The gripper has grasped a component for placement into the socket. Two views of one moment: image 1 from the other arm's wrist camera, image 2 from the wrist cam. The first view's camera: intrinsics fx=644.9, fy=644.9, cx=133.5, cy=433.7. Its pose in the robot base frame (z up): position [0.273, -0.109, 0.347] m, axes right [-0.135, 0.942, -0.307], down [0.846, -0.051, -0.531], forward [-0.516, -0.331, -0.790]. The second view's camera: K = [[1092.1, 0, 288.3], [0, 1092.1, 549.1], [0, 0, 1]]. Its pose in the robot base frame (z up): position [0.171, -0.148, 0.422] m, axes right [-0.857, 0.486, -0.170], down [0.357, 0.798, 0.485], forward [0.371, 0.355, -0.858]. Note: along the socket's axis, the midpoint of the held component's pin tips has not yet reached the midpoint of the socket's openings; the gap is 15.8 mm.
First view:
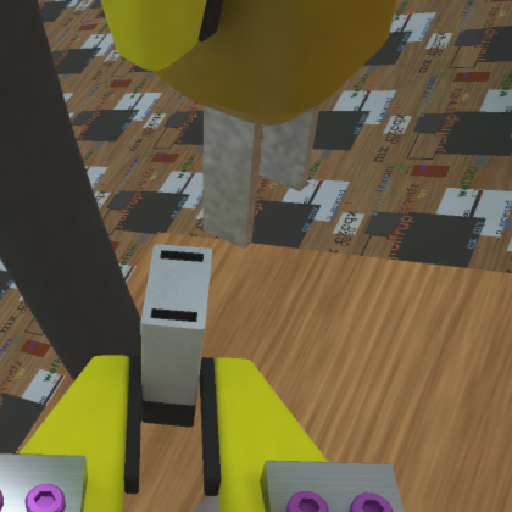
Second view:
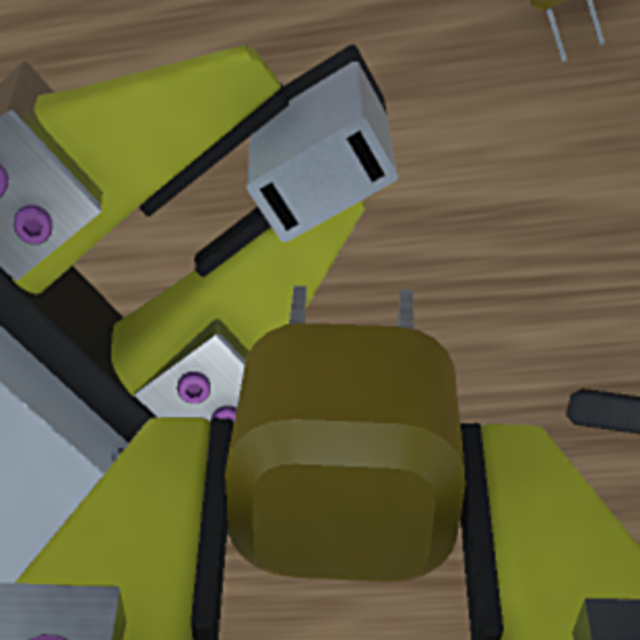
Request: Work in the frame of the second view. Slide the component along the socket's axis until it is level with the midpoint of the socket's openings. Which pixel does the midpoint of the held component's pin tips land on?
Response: (346, 247)

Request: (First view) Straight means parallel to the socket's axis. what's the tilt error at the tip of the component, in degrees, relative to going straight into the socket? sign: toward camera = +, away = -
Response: -2°

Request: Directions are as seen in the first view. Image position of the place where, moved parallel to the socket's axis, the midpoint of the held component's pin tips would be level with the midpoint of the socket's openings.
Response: (240, 297)

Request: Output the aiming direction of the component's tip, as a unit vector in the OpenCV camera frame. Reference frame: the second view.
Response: [0.07, -0.66, 0.75]

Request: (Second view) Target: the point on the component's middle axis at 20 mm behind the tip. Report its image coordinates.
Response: (347, 401)

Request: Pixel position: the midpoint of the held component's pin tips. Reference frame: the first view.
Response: (255, 209)

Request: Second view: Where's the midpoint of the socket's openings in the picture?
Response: (322, 182)

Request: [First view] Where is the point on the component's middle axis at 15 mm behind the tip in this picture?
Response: (265, 97)

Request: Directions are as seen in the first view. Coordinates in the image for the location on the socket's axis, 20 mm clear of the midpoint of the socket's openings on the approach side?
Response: (185, 167)

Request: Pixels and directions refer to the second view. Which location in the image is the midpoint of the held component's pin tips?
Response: (351, 309)

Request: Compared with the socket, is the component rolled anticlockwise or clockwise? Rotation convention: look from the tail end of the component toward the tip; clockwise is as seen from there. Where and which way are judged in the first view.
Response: clockwise

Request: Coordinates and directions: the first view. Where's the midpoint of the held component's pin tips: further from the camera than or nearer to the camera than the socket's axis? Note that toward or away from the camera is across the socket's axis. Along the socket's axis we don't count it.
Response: nearer

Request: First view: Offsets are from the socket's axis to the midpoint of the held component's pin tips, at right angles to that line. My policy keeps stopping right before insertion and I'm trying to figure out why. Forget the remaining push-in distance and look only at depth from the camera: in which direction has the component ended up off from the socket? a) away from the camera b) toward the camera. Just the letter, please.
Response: b

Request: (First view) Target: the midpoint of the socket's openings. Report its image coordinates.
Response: (178, 284)

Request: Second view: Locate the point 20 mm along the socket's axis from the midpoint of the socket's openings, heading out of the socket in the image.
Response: (326, 260)

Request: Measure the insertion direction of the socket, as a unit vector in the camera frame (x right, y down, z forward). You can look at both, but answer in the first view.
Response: [0.01, 0.55, 0.84]

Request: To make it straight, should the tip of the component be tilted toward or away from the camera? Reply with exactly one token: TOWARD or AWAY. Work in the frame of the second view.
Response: TOWARD

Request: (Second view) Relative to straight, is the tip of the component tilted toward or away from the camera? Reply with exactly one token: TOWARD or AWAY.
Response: AWAY
